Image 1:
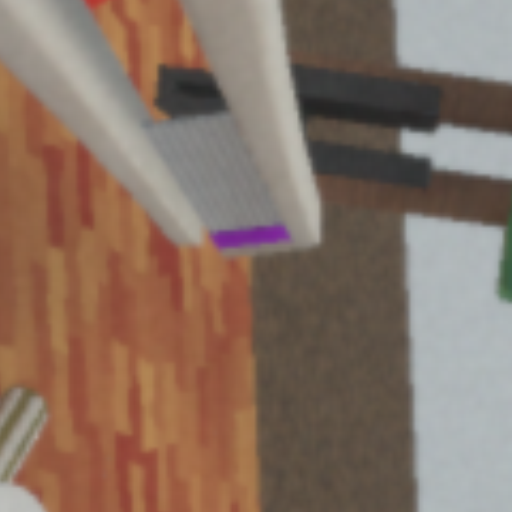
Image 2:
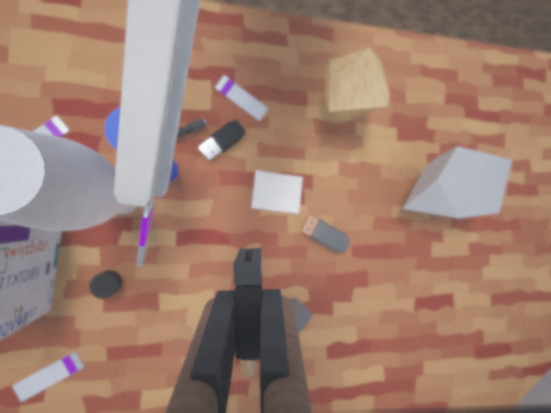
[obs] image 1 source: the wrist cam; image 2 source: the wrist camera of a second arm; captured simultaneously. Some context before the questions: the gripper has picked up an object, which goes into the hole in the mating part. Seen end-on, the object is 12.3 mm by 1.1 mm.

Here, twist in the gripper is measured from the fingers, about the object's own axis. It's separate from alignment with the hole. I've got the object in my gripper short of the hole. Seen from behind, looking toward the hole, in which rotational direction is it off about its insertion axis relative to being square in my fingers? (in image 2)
Counter-clockwise

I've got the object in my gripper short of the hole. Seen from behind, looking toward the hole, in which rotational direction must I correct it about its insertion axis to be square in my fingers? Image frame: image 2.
Clockwise

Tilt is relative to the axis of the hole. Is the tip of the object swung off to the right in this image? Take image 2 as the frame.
No.

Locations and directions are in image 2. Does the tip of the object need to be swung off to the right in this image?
Yes.

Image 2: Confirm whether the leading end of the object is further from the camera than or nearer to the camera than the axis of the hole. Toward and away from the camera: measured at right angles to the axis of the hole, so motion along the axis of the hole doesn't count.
nearer

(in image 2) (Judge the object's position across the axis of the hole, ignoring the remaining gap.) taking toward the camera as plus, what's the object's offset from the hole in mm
+6.8 mm

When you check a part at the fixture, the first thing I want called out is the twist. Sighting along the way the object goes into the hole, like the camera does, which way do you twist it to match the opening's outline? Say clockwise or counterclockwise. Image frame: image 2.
clockwise

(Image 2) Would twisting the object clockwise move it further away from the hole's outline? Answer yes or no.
No

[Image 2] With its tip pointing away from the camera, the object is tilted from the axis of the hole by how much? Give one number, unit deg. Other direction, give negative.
6
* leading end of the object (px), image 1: x=265, y=249
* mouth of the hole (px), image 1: x=213, y=91
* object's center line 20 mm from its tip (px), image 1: x=238, y=196
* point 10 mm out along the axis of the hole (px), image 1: x=190, y=70
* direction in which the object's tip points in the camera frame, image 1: [0.00, 0.15, 0.99]
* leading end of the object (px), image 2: x=142, y=255
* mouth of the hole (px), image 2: x=249, y=255
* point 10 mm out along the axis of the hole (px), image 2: x=248, y=216
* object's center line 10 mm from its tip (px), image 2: x=148, y=211
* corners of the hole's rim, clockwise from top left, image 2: x=247, y=249, x=253, y=249, x=251, y=261, x=243, y=261
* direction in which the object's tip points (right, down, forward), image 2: [-0.18, 0.98, 0.13]
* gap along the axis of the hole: 2.9 mm
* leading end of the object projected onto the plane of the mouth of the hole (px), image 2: x=143, y=269
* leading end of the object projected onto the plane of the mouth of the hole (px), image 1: x=271, y=253
